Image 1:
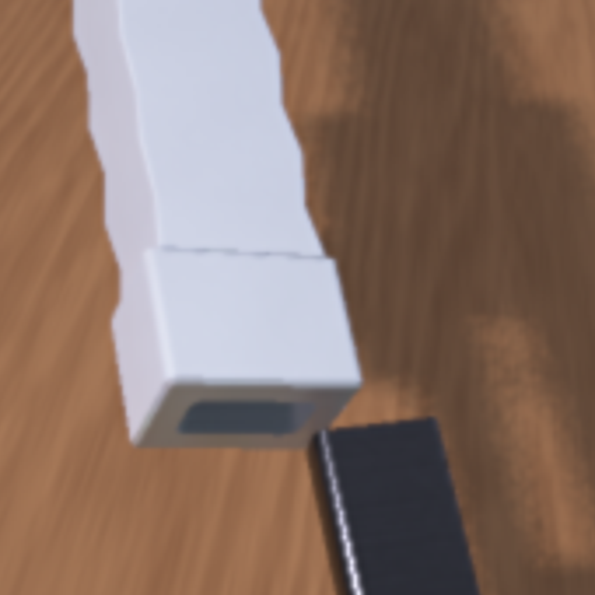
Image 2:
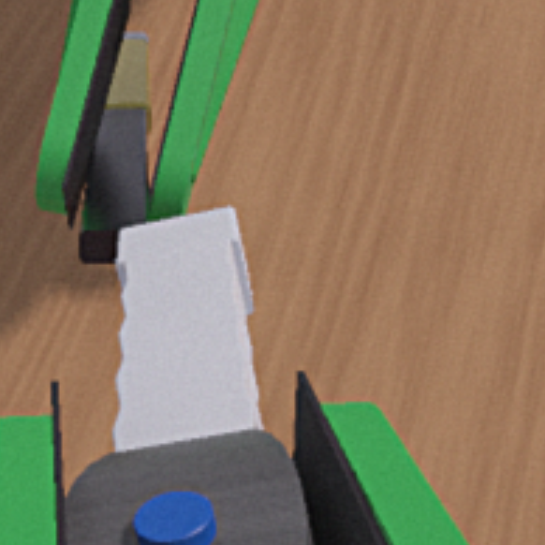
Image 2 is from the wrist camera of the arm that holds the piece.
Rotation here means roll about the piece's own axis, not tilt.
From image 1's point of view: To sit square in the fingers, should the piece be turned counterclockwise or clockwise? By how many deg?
counterclockwise, 12.6°

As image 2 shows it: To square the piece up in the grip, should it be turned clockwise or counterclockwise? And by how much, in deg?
clockwise, 12.6°
